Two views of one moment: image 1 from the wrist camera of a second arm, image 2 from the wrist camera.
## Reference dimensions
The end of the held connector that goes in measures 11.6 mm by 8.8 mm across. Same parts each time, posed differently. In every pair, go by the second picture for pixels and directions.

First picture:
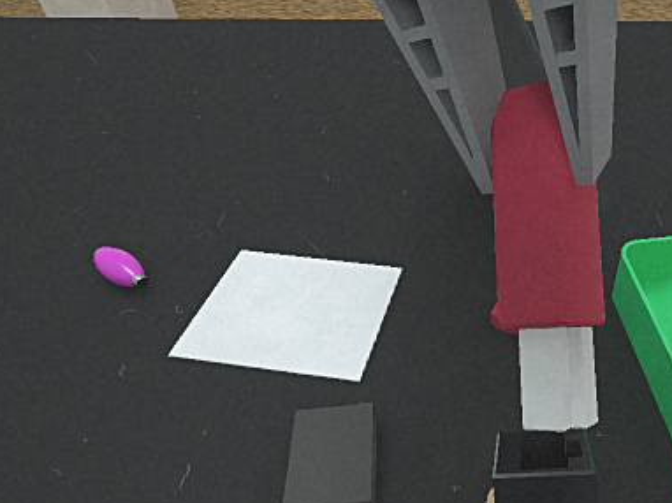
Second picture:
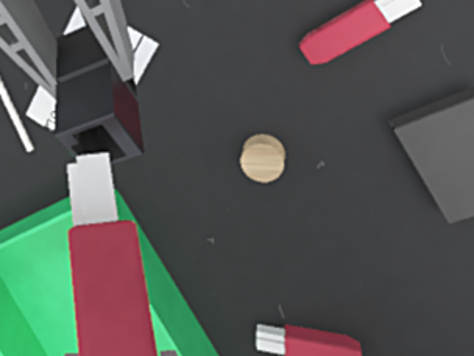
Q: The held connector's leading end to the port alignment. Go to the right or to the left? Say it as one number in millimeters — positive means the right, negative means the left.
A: 2

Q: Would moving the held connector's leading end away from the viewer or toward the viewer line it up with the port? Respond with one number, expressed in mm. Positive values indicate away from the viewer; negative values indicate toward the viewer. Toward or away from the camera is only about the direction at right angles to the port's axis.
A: -3
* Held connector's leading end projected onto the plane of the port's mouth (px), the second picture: (92, 154)

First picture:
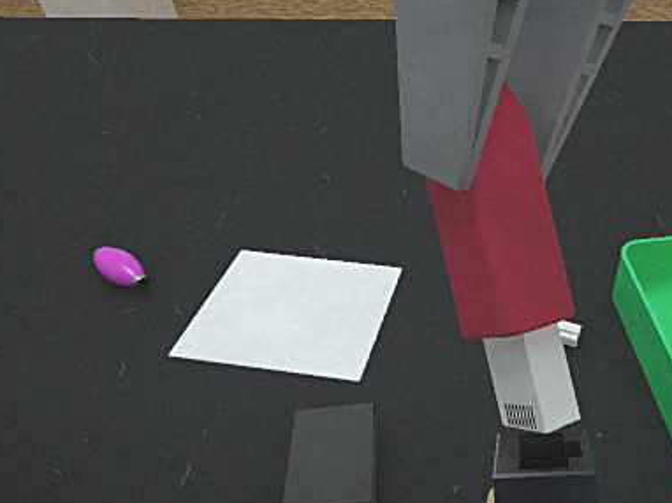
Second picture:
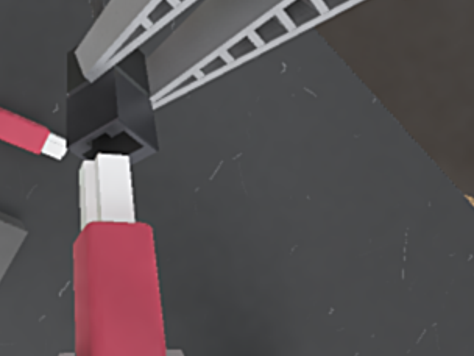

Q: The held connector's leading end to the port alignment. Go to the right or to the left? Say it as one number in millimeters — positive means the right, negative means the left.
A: 2

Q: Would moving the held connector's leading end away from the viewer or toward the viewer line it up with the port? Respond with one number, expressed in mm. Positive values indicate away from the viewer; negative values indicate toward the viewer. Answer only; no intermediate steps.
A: -1
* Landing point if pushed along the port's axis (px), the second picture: (105, 154)

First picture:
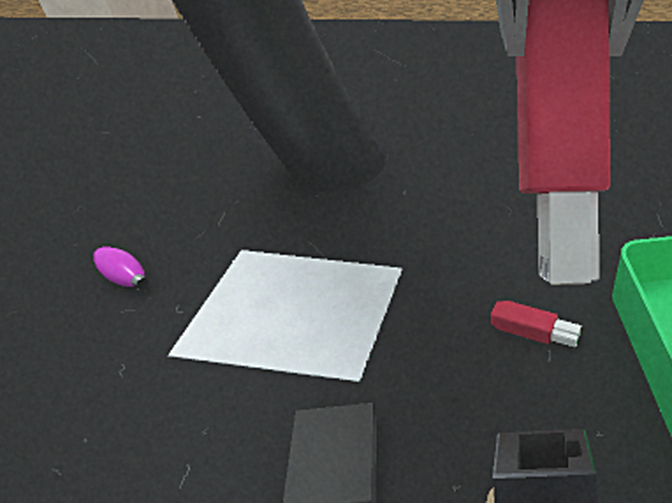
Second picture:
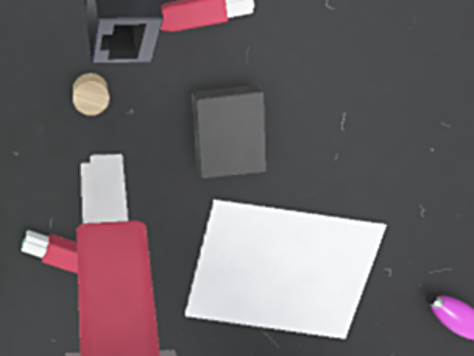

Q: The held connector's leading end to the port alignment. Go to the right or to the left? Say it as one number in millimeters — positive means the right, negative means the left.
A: 8

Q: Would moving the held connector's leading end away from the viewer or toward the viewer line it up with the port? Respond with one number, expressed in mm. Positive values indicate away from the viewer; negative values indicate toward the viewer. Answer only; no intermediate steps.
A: -13
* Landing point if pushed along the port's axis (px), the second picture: (96, 80)
